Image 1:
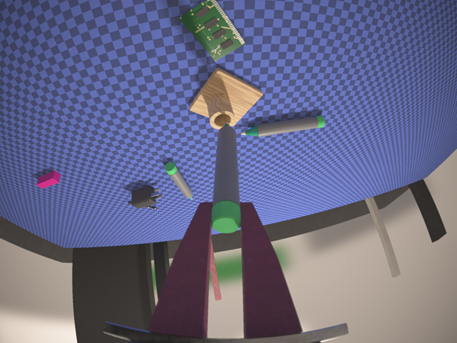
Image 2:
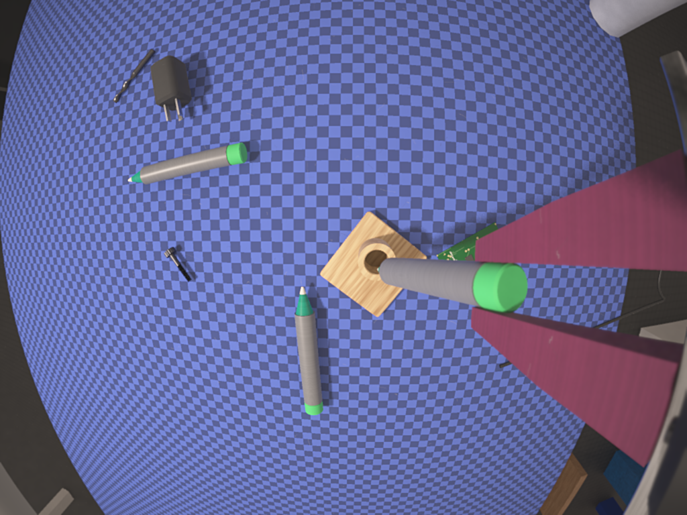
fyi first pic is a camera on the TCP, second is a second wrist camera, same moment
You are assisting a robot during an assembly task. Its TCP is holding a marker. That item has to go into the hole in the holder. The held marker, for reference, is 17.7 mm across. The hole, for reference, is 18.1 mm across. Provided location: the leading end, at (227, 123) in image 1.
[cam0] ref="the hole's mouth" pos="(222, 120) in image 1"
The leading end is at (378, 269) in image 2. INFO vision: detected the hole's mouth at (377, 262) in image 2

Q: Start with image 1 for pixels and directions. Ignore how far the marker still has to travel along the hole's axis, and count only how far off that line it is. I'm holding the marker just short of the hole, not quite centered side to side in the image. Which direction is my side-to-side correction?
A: Leftward.

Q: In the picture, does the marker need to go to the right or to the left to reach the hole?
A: It needs to go to the left.

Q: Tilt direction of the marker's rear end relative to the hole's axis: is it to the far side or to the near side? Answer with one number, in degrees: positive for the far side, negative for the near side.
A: -19

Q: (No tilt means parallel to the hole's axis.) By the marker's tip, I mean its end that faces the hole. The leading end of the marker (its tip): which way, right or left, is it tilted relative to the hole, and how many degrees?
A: Right, 7°
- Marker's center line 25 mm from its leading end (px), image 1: (226, 134)
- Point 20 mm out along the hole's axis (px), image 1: (225, 134)
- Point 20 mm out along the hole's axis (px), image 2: (378, 268)
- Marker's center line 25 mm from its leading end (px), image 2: (393, 271)
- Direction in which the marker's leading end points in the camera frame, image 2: [-0.26, -0.02, 0.97]
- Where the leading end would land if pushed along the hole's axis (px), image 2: (378, 267)
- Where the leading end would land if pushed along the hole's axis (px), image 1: (226, 119)
